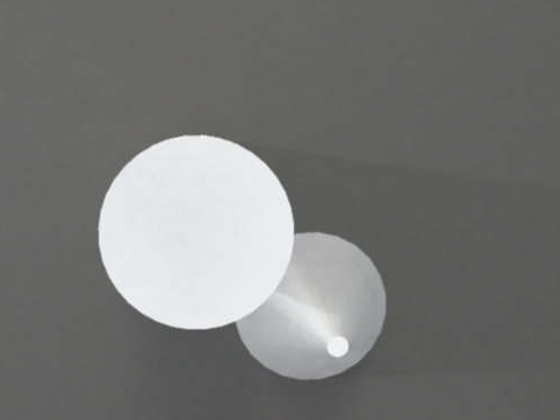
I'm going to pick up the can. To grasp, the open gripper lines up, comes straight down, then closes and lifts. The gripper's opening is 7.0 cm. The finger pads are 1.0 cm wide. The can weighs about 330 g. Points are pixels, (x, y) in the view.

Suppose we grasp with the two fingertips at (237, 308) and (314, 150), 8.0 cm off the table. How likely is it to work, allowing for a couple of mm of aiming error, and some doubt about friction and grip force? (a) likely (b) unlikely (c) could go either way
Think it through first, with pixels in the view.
Way in: a finger hits the can at (216, 326).
Answer: b
